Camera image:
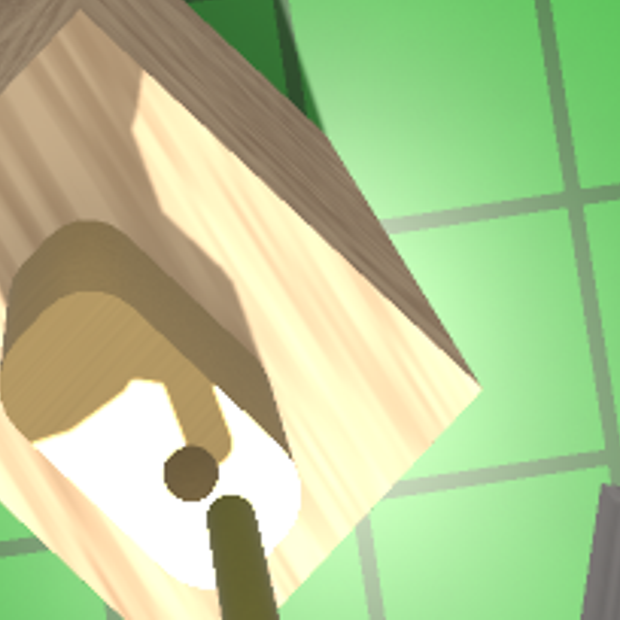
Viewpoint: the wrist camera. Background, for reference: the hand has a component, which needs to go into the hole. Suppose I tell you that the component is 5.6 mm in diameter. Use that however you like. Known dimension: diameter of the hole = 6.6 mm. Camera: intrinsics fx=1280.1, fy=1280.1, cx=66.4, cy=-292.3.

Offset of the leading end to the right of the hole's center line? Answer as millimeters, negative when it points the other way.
+3.6
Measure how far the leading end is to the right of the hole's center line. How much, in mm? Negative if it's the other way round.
+3.6
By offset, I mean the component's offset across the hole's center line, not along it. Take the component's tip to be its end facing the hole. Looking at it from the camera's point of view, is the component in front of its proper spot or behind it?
behind
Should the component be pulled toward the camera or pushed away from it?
pulled
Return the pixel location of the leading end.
(231, 519)
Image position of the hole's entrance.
(190, 473)
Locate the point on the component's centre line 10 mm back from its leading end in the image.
(243, 579)
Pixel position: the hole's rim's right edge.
(218, 468)
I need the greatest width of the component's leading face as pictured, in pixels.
52 px
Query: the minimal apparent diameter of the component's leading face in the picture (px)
51 px
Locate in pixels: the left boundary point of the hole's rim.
(163, 478)
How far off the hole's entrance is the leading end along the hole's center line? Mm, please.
7.5 mm
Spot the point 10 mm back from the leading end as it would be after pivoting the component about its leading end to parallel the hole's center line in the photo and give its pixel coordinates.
(243, 580)
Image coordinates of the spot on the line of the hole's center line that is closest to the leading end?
(197, 513)
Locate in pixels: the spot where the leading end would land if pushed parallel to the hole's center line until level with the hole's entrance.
(223, 479)
